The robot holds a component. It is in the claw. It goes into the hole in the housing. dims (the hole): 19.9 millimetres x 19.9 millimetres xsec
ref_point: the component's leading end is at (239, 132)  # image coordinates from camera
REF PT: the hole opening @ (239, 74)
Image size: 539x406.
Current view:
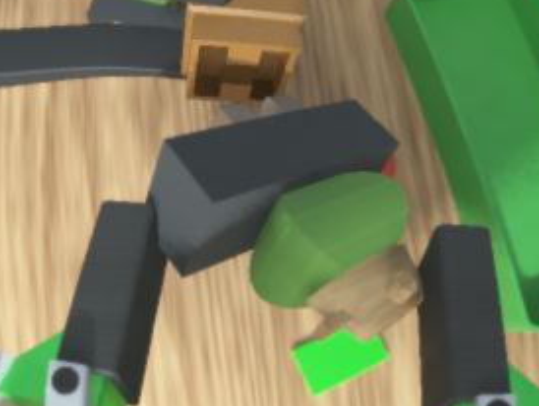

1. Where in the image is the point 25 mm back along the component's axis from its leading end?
(311, 216)

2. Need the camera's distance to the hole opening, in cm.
12.5 cm

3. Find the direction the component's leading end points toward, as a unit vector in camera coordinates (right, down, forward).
[-0.59, -0.71, 0.38]

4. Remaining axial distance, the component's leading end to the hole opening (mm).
15.3 mm

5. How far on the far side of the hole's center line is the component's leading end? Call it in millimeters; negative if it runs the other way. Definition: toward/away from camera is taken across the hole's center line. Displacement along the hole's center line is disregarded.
-0.1

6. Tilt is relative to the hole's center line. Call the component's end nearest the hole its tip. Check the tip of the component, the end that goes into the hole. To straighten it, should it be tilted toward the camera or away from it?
Toward the camera

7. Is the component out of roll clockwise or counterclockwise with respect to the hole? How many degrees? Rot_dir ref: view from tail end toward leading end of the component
17° clockwise

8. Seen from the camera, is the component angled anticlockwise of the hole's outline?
No

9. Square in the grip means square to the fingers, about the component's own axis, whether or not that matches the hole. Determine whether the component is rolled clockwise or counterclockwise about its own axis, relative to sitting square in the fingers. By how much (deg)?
26° clockwise

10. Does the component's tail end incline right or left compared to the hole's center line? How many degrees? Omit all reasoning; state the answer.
34° right
